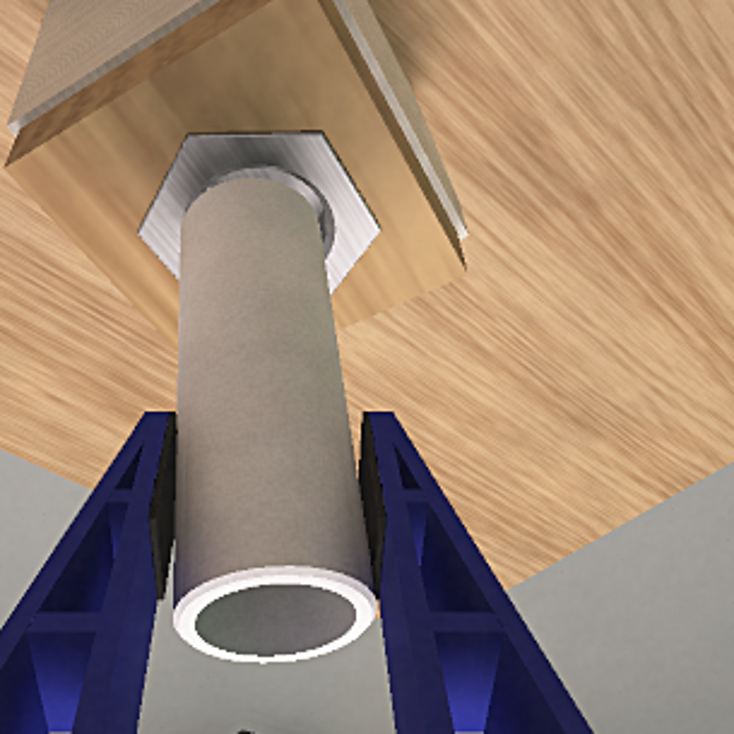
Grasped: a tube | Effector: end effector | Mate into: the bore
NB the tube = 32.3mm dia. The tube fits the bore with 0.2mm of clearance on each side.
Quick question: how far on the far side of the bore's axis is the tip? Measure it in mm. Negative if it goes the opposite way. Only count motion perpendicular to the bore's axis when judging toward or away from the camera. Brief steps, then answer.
Tip at (250, 237), bore at (259, 232)
Gap along the axis ≈ 7.5 mm
Pushed straight in, it lands at (251, 218)
Its miss has a component of 14.1 px toward the camera
Scale that way ≈ 3.5 px/mm
Offset = 14.1 / 3.5 = 4.0 mm
=> -4.0
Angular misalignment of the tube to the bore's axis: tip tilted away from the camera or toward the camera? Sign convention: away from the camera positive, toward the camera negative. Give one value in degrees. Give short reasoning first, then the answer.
Tip at (250, 237)
50 mm back along its center line: (261, 402)
If it were straight, that would be at (244, 394)
The difference has a component of 8.0 px away from the camera
At about 3.58 px/mm, that's 8.0 / 3.58 = 2.2 mm
Its rear end leans asin(2.2 / 50) = 3° that way, so its tip points toward the camera
=> -3
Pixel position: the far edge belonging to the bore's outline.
(257, 285)
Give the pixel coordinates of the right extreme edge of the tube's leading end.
(319, 236)
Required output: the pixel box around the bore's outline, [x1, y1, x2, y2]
[191, 173, 326, 285]
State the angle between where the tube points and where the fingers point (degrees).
18°
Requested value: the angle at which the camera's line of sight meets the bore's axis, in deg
36°
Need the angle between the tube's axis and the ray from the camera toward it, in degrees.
39°
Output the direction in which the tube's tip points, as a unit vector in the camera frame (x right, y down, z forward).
[-0.06, -0.76, 0.64]
